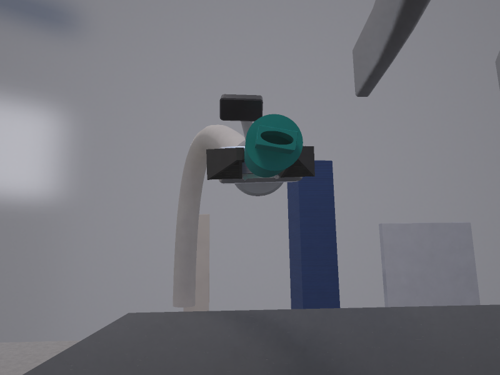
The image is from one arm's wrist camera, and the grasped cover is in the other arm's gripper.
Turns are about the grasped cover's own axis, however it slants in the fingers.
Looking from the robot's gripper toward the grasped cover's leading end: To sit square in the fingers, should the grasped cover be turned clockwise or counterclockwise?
Clockwise
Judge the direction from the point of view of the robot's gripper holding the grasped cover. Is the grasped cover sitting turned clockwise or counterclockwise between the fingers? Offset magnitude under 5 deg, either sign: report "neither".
Counterclockwise
